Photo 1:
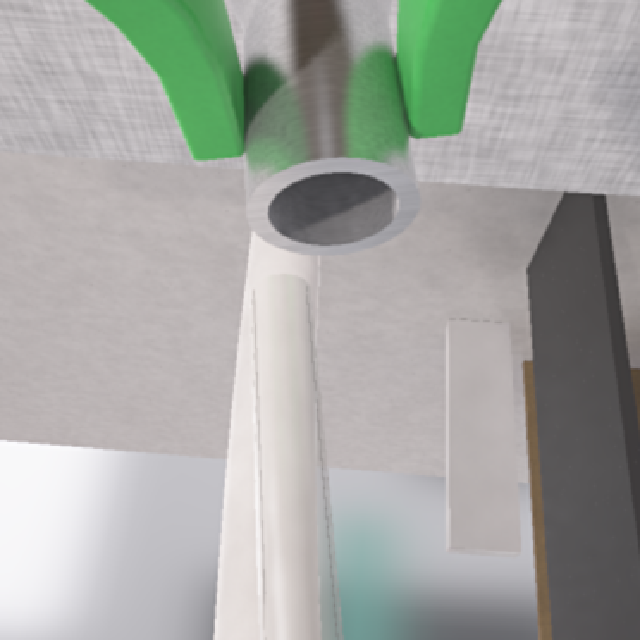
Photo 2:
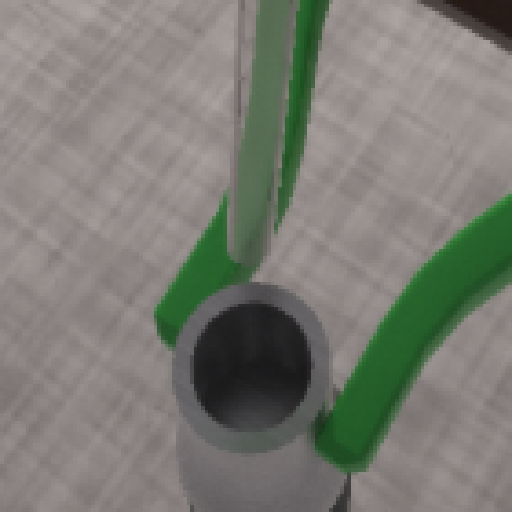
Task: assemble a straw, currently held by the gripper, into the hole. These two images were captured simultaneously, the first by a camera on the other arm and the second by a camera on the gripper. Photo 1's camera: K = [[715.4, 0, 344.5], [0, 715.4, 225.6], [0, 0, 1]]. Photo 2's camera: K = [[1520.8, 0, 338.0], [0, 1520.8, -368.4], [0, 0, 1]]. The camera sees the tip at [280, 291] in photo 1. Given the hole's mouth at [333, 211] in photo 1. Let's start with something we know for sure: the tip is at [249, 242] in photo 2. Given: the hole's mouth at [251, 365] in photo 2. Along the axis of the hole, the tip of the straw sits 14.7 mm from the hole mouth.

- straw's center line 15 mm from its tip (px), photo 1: [289, 441]
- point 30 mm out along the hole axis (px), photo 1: [359, 470]
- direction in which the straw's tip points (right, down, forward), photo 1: [-0.11, -0.79, 0.61]
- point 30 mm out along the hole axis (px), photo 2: [240, 298]
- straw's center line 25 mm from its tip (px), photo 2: [255, 158]
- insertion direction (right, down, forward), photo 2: [0.00, 0.63, 0.78]
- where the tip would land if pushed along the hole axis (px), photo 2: [254, 277]
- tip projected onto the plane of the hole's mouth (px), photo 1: [274, 170]
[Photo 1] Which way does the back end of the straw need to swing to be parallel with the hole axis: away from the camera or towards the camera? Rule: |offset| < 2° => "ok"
away
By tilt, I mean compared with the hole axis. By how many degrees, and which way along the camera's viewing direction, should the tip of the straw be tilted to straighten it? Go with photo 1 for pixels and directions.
5° toward the camera
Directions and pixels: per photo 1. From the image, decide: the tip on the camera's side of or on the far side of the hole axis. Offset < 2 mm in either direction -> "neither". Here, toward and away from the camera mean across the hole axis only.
camera's side
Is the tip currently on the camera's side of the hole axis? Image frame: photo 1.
yes
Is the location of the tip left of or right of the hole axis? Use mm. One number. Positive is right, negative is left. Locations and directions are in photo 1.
-6.3
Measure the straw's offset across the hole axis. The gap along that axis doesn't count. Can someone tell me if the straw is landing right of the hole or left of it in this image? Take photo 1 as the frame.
It's landing left of it.
